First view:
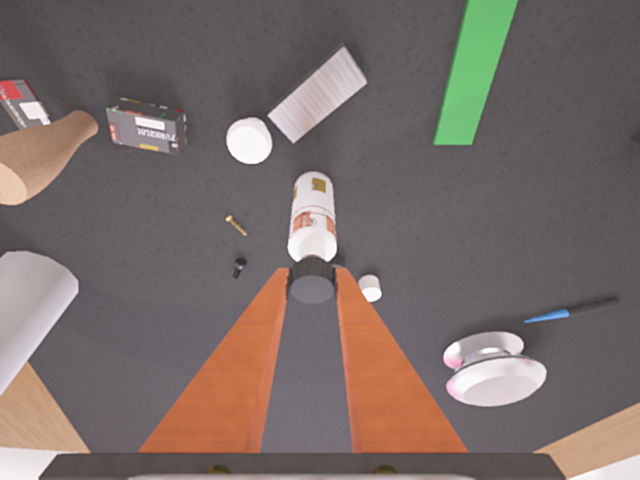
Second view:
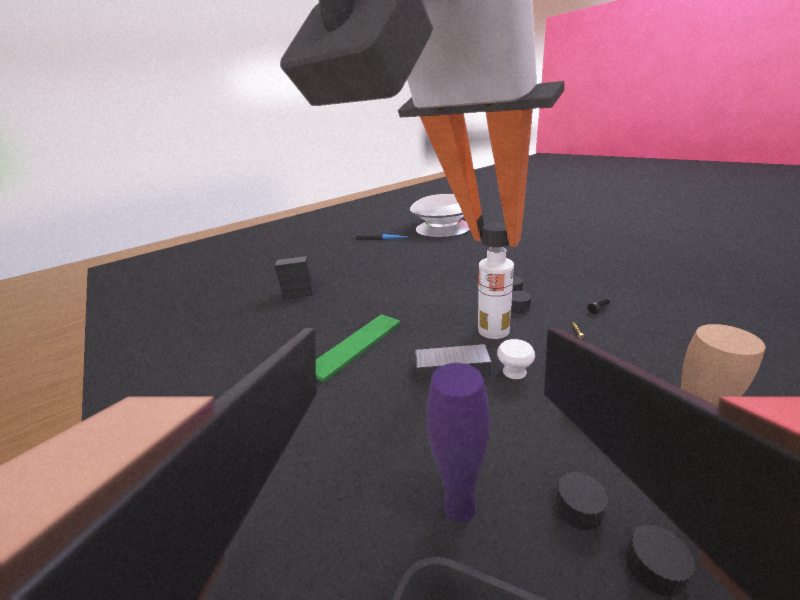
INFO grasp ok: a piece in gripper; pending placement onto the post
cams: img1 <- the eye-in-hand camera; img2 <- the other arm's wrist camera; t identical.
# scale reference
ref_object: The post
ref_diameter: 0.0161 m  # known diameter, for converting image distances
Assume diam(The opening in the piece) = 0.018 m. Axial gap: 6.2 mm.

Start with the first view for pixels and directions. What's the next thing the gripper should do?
It's lined up and straight, so slide it straight on.
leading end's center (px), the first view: [312, 270]
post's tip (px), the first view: [312, 263]
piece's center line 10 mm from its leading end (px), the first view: [312, 284]
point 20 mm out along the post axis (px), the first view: [311, 289]
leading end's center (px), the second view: [496, 242]
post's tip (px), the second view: [496, 249]
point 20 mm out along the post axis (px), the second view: [497, 227]
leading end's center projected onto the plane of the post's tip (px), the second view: [496, 249]
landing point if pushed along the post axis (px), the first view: [312, 263]
